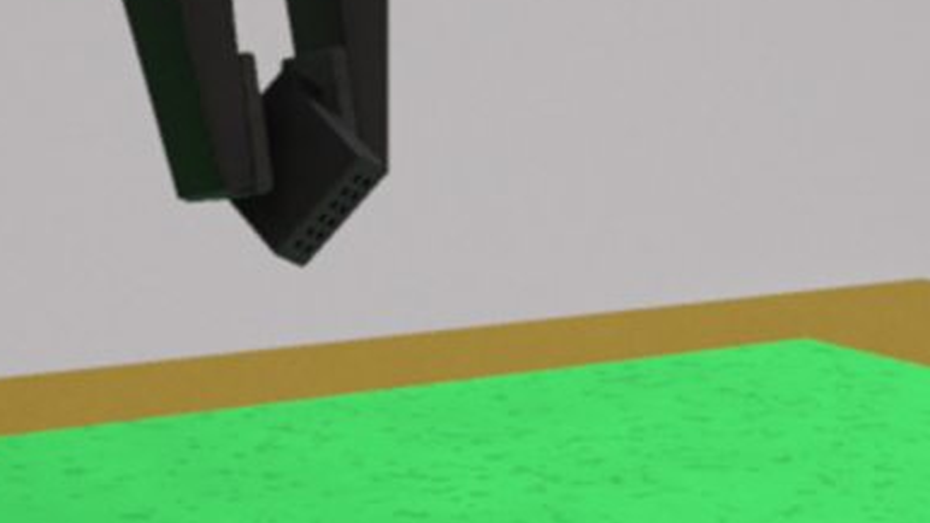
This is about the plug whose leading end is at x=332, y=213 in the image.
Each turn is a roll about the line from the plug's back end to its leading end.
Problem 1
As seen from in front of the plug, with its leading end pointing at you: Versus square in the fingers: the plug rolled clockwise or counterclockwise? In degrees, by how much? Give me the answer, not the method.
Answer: Clockwise, 26 deg

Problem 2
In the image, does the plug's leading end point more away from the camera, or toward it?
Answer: Toward
